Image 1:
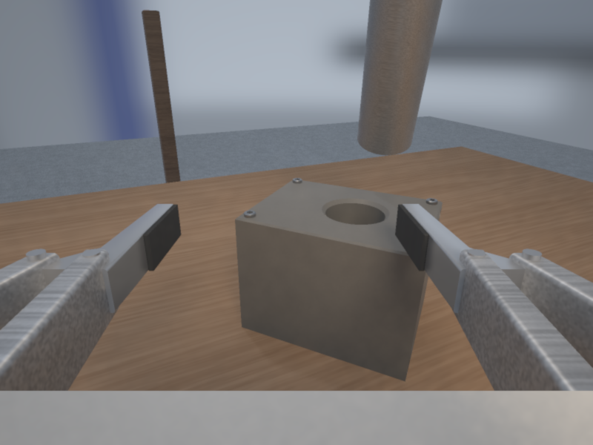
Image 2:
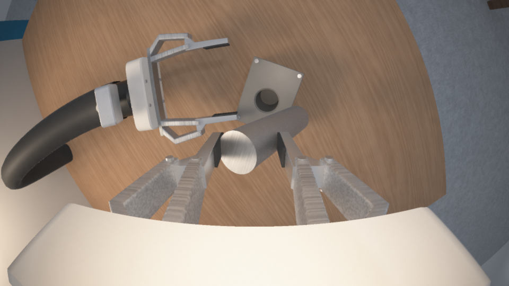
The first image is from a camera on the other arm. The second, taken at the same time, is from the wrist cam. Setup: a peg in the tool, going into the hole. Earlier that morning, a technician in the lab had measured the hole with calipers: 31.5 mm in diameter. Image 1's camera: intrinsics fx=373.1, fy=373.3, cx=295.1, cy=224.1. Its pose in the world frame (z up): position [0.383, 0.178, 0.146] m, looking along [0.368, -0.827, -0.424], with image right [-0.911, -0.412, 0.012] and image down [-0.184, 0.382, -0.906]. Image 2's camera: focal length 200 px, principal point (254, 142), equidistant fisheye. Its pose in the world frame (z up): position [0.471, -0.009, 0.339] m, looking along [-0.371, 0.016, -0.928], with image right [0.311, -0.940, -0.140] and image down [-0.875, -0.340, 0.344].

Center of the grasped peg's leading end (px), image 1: (384, 139)
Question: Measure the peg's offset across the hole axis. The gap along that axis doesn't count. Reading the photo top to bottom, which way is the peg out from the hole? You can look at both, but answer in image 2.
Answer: Toward the bottom
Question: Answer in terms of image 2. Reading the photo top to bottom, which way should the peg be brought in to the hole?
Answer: Toward the top
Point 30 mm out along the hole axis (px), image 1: (360, 154)
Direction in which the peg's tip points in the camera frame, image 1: [0.04, 0.69, 0.73]
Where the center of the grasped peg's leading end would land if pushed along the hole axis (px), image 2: (295, 113)
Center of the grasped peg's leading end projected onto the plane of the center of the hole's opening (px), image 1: (378, 187)
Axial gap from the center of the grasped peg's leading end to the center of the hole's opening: 29.8 mm
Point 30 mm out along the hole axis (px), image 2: (264, 104)
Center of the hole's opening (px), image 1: (355, 210)
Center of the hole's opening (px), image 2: (266, 100)
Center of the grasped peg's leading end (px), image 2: (296, 118)
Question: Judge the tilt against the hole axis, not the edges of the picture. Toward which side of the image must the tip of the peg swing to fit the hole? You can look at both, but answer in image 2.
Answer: Left
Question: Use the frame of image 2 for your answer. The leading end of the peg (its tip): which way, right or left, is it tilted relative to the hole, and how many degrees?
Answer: Right, 22°
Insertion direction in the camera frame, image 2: [0.14, -0.34, 0.93]
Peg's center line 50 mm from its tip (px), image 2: (280, 127)
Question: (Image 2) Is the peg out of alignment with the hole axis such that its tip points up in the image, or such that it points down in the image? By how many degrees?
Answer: Down, 1 degree
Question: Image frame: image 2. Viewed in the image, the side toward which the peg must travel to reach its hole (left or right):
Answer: Left
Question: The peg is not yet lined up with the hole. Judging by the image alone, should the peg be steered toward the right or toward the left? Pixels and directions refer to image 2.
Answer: Toward the left
